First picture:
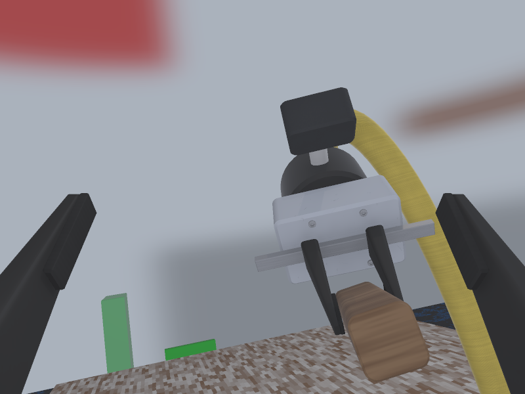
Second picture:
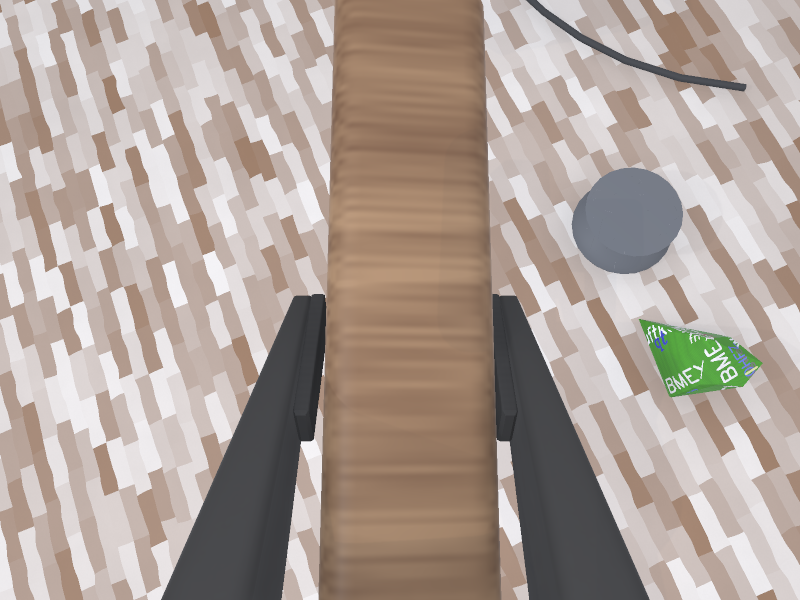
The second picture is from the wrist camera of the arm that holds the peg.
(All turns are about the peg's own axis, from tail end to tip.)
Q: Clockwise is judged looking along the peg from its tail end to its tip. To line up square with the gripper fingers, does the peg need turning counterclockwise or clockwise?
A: Counterclockwise

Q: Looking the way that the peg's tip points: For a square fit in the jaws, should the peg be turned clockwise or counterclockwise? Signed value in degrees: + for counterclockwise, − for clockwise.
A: 7.1

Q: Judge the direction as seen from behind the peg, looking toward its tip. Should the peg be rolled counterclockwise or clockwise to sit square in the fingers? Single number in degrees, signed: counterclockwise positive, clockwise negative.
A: 7.1
